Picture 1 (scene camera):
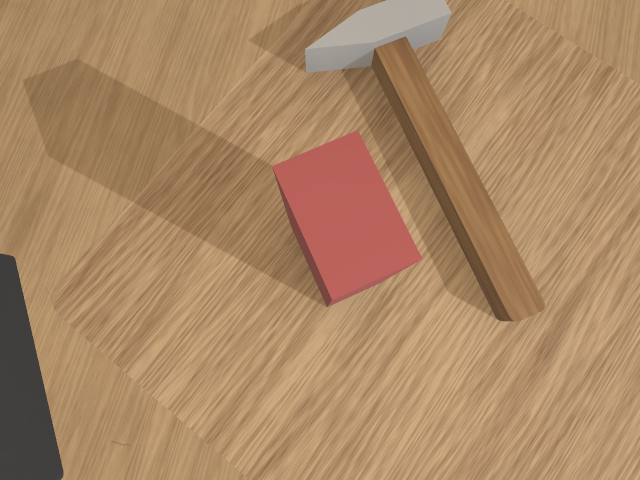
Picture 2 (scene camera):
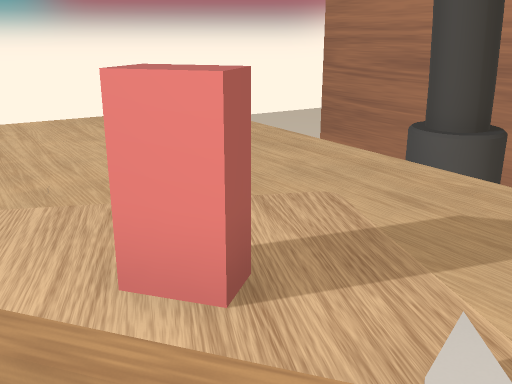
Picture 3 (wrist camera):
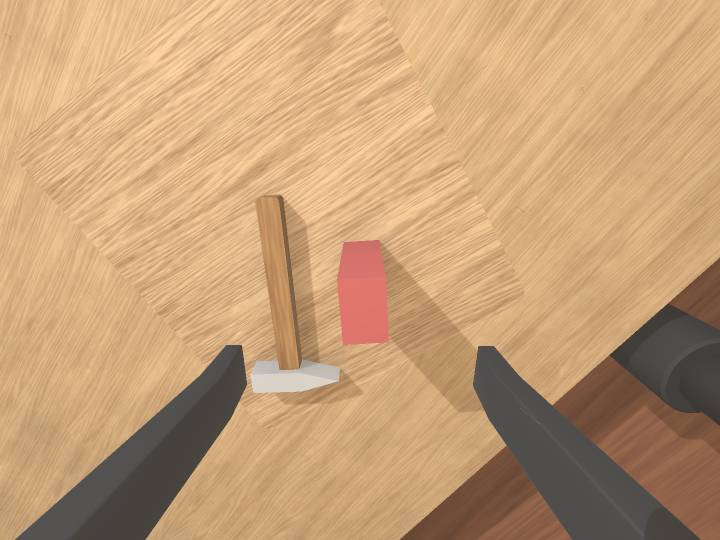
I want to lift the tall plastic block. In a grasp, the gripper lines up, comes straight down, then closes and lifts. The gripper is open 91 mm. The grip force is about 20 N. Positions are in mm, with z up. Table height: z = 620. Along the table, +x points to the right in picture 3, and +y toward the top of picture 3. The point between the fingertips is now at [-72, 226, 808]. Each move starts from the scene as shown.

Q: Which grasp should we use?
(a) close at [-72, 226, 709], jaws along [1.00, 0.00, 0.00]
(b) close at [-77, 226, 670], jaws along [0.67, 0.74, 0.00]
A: (a)
